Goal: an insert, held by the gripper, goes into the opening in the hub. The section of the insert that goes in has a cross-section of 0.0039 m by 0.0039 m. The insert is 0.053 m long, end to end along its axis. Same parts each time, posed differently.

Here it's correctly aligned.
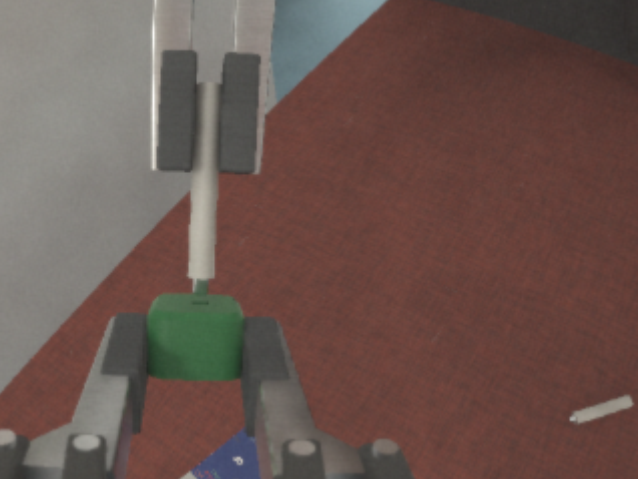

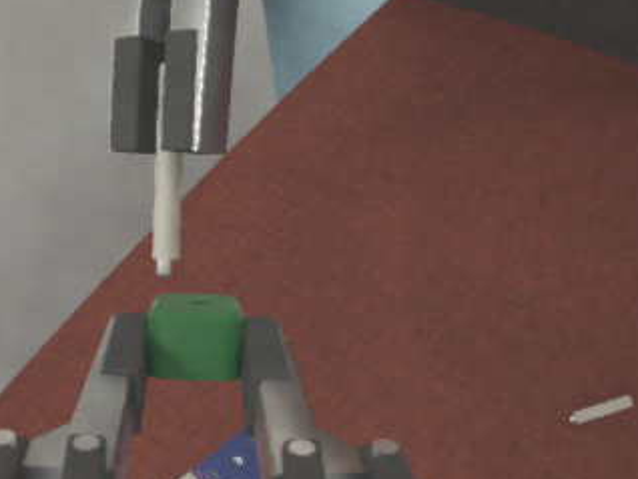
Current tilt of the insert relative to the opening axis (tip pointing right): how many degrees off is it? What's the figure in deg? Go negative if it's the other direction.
0

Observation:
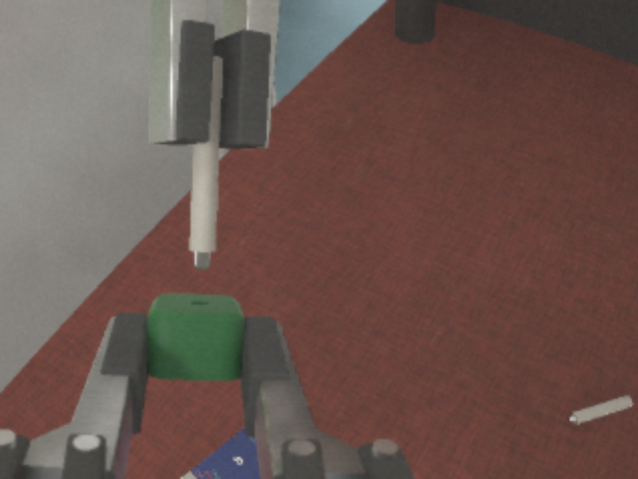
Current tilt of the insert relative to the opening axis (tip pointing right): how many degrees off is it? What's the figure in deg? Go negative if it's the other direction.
0

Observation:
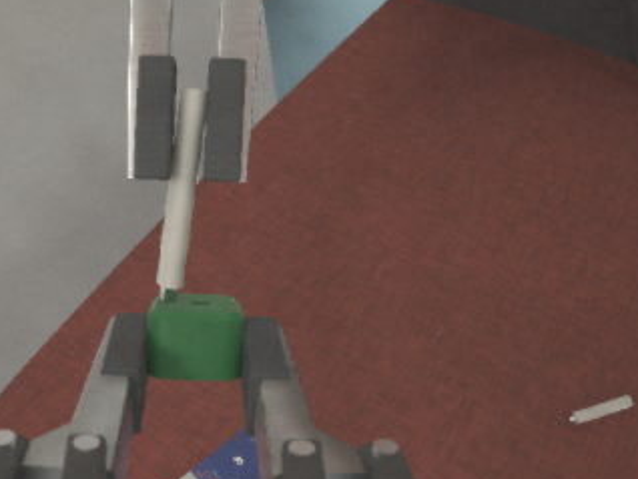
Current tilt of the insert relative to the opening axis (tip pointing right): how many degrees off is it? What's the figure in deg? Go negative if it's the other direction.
-5

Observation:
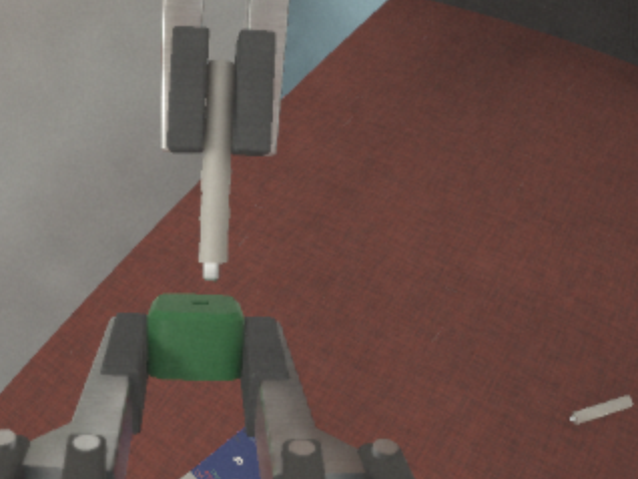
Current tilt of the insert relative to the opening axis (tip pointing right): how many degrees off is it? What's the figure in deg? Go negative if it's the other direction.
0

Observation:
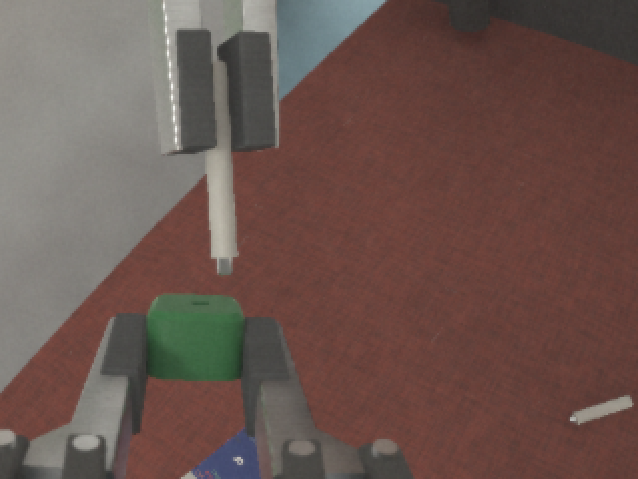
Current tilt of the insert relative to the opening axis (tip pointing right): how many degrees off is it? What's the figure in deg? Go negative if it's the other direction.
6

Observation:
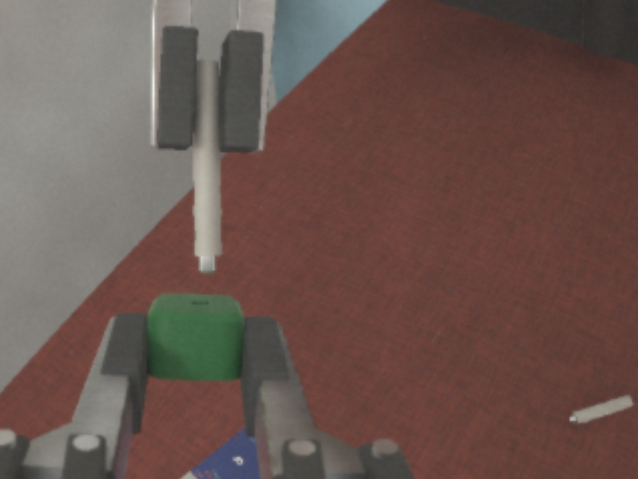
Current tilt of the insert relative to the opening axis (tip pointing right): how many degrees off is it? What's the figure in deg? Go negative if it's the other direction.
3

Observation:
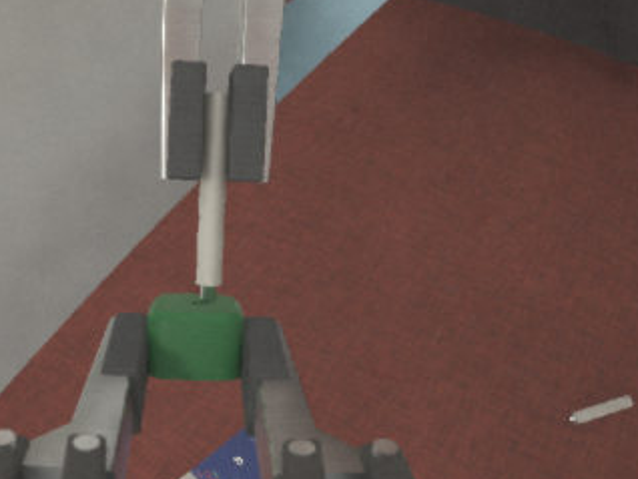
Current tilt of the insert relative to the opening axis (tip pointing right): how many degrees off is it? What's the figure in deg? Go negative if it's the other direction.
0
